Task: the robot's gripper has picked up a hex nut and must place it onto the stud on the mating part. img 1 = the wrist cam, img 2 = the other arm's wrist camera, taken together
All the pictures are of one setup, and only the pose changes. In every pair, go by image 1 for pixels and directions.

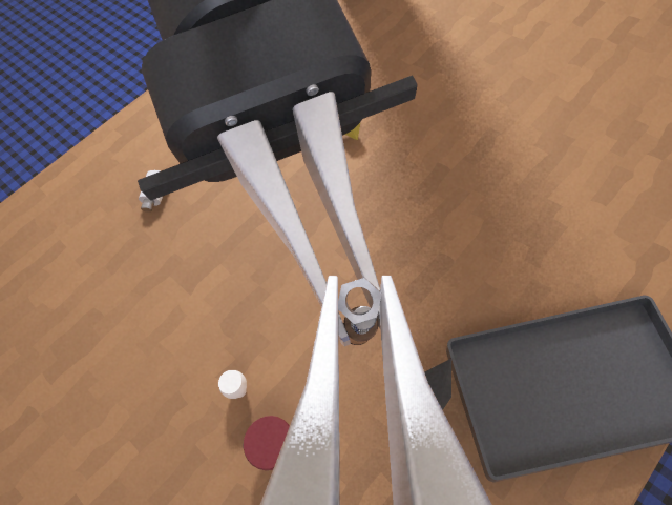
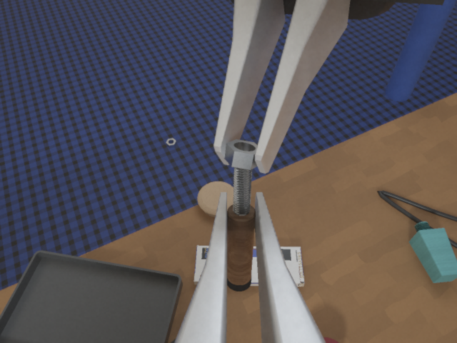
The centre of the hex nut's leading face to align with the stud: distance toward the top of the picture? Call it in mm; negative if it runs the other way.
-5.8

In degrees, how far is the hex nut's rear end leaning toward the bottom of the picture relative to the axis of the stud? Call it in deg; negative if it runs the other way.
10

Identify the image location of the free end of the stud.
[364, 317]

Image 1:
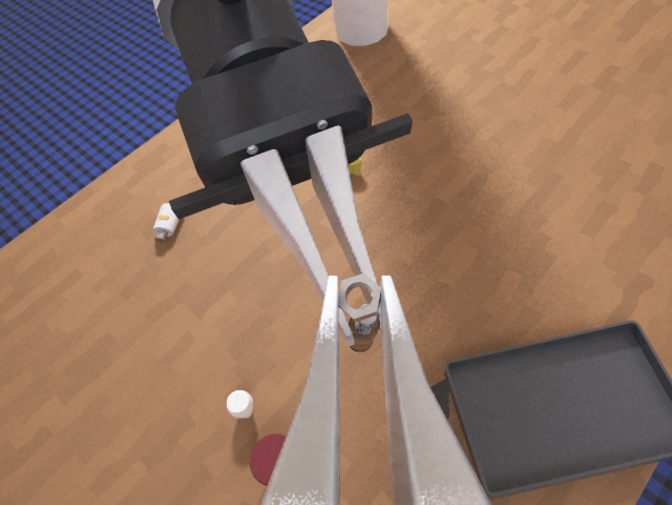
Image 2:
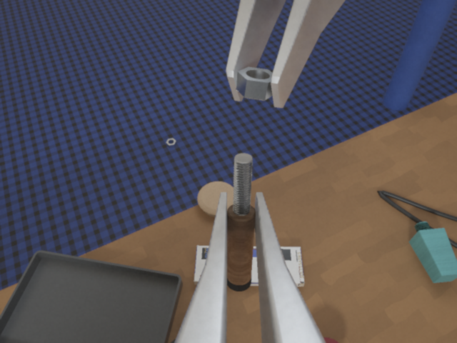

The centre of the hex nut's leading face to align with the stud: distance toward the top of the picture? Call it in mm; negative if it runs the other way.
0.1

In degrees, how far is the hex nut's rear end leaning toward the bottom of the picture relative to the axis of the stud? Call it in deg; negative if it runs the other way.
0

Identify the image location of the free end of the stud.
[367, 314]
